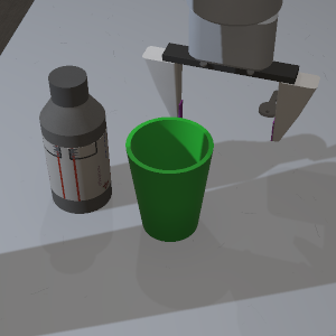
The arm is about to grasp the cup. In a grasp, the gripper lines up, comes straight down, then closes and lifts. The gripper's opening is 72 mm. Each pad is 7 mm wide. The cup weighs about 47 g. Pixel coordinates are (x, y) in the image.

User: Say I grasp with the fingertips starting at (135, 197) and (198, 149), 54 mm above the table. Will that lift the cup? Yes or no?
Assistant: Yes
